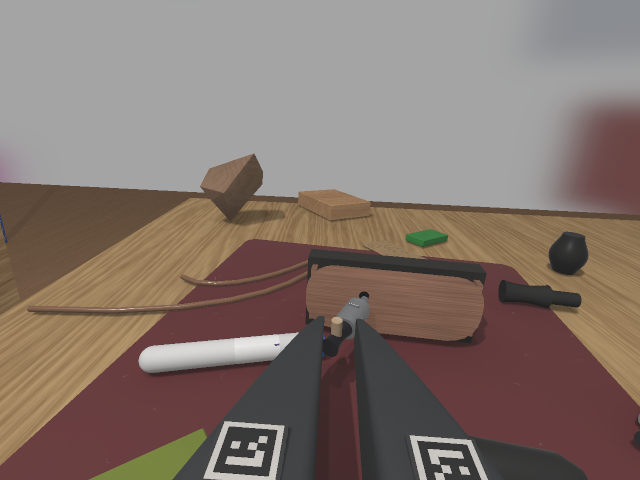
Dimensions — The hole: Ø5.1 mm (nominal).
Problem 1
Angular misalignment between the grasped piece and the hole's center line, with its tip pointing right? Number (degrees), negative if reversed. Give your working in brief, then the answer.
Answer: Tip at (364, 299)
30 mm back along its center line: (340, 331)
If it were straight, that would be at (364, 332)
The difference has a component of 23.7 px left
At about 2.23 px/mm, that's 23.7 / 2.23 = 10.6 mm
Its back end leans asin(10.6 / 30) = 21° that way, so its tip points right
Final answer: 21
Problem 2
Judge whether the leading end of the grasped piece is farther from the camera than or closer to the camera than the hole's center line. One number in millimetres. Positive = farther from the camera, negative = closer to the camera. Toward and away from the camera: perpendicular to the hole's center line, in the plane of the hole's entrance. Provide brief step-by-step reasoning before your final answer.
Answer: Tip at (364, 299), hole at (364, 295)
Gap along the axis ≈ 6.7 mm
Pushed straight in, it lands at (364, 293)
Its miss has a component of 2.1 px closer to the camera
Scale that way ≈ 1.65 px/mm
Offset = 2.1 / 1.65 = 1.3 mm
Final answer: -1.3
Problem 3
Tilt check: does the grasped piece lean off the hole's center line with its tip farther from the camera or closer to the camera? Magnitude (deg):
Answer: 3° closer
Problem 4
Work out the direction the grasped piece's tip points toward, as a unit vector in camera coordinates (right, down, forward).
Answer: [0.47, -0.35, 0.81]
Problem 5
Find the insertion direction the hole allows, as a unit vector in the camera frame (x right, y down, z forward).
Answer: [0.12, -0.32, 0.94]
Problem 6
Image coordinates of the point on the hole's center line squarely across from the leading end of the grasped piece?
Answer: (364, 301)
